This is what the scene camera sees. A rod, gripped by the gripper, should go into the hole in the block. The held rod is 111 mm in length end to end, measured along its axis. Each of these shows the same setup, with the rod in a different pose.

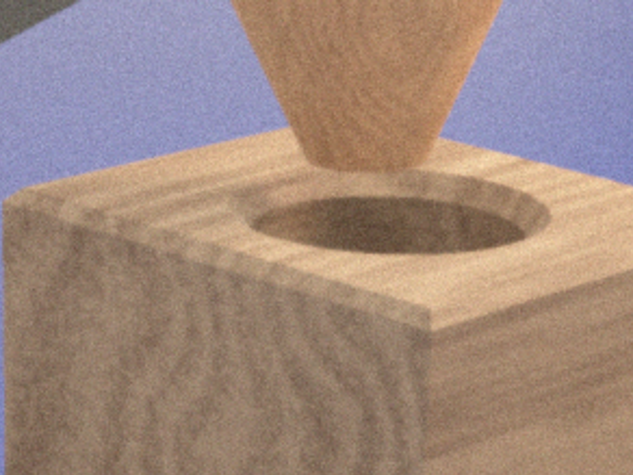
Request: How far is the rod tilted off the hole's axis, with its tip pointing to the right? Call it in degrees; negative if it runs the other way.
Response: 2

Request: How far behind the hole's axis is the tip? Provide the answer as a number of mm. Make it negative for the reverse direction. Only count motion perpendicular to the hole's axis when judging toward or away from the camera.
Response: 4

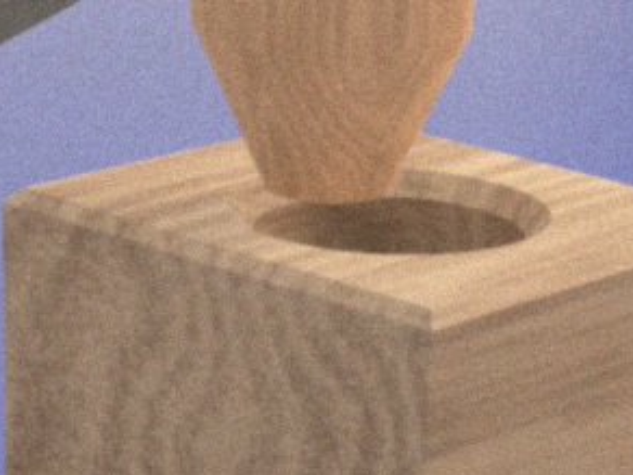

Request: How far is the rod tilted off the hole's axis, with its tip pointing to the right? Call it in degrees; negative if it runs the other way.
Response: 0

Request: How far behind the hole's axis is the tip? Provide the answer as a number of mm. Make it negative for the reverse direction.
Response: -2

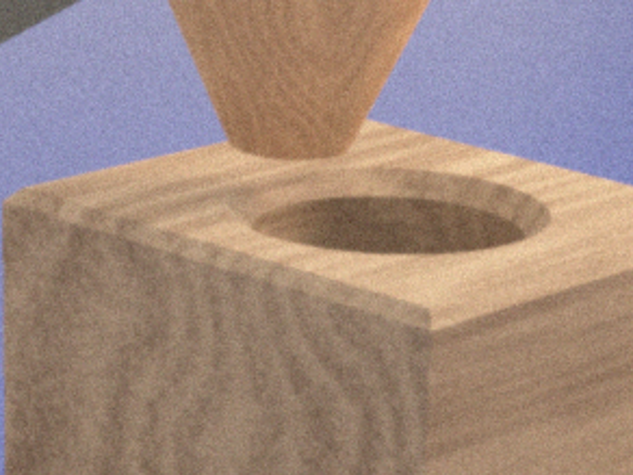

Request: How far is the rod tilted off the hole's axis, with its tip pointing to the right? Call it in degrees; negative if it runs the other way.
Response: -1

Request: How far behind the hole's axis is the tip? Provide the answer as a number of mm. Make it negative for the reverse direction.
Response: 5

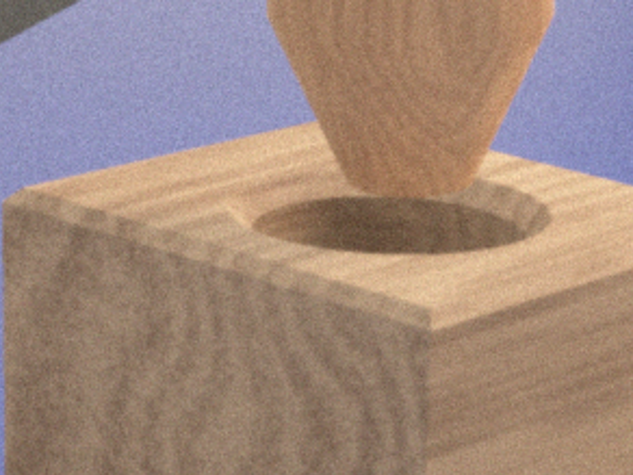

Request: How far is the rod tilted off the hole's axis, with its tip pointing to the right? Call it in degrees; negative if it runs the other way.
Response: 2

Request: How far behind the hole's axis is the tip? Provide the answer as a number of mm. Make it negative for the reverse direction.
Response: -5
